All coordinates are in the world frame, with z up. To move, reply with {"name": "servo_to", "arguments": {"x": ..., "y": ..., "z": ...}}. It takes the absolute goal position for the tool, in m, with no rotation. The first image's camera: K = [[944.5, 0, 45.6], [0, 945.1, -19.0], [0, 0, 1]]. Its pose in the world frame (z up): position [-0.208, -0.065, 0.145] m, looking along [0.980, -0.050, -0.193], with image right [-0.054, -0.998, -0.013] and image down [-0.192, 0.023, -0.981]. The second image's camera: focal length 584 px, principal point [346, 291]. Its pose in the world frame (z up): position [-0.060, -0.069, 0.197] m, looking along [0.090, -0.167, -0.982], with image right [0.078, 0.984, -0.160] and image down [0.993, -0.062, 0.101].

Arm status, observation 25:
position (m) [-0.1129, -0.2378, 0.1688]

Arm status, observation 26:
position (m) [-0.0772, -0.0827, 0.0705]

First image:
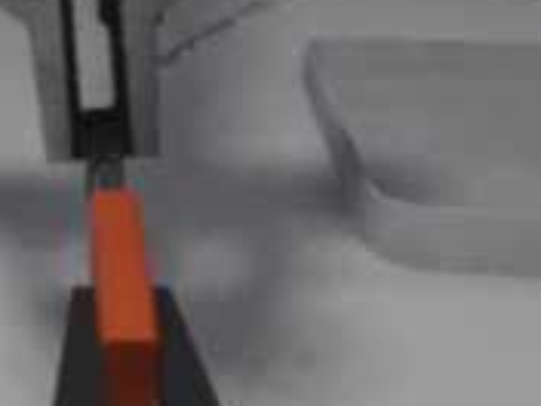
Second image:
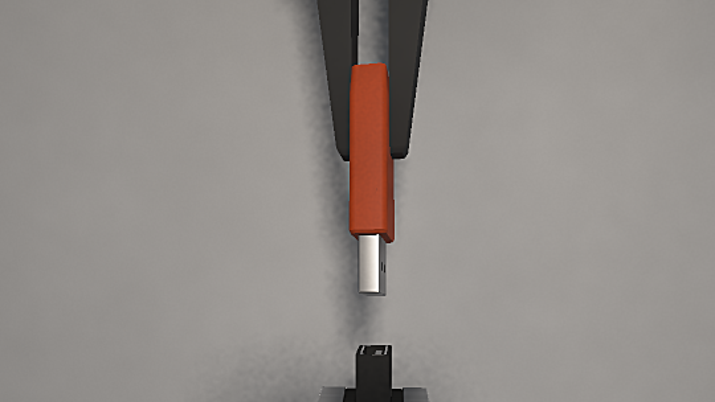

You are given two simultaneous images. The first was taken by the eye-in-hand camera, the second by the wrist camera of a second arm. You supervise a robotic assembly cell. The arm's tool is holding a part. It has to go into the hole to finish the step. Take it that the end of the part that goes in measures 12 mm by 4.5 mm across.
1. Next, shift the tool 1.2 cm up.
{"name": "servo_to", "arguments": {"x": -0.0772, "y": -0.0827, "z": 0.0825}}
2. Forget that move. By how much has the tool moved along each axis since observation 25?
[0.0357, 0.1551, -0.0983]
